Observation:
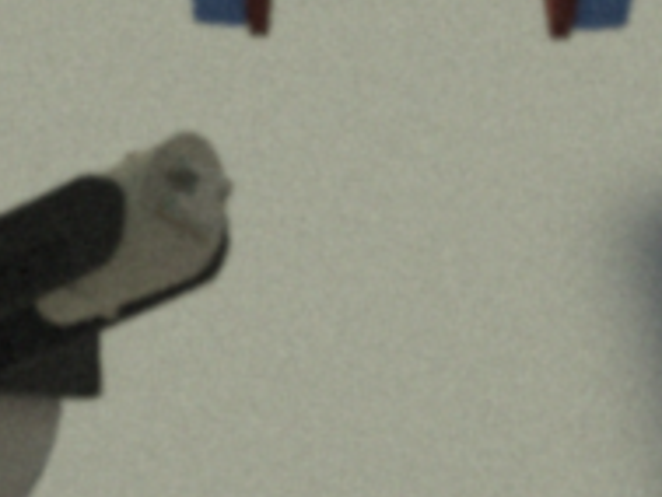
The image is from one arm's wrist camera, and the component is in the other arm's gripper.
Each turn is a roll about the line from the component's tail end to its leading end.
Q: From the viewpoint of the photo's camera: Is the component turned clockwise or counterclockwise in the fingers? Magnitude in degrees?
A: Clockwise, 19°
